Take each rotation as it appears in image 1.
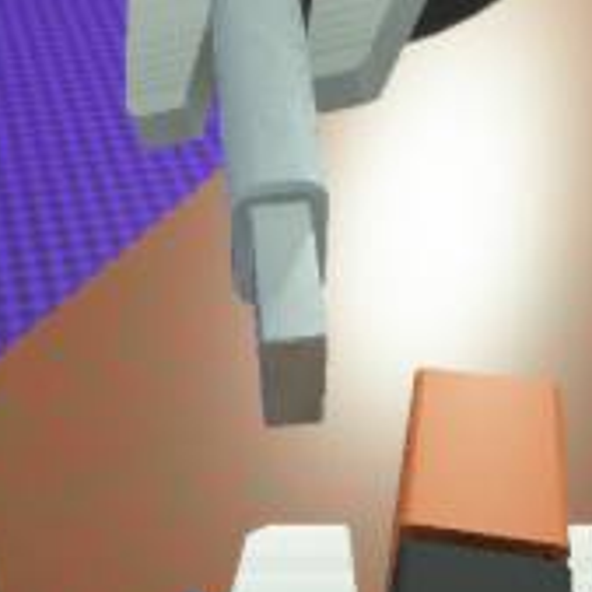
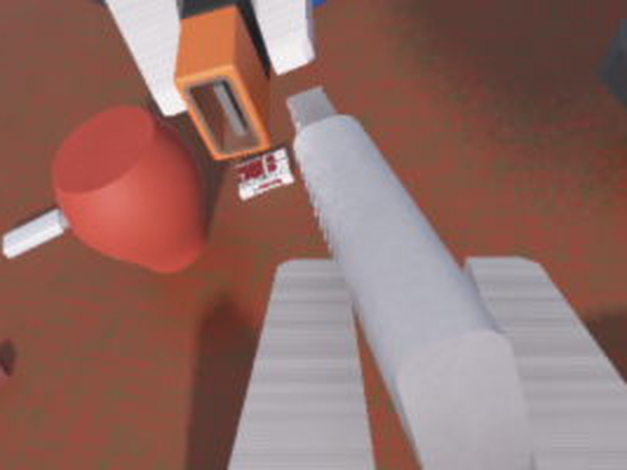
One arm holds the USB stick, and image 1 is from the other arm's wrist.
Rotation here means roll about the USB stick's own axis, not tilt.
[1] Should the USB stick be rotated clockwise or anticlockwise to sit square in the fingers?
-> anticlockwise
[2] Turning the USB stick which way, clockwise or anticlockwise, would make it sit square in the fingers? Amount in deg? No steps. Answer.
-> 18° anticlockwise
